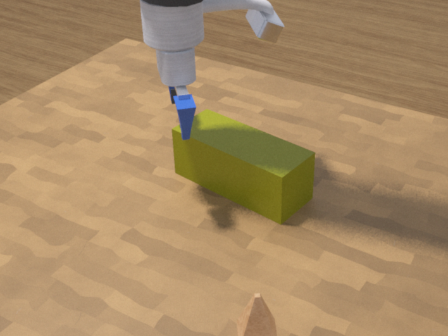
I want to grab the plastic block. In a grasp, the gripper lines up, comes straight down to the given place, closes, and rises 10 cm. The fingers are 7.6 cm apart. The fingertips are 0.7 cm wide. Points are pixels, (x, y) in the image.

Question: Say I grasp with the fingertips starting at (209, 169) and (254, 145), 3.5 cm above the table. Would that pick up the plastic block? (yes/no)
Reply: yes
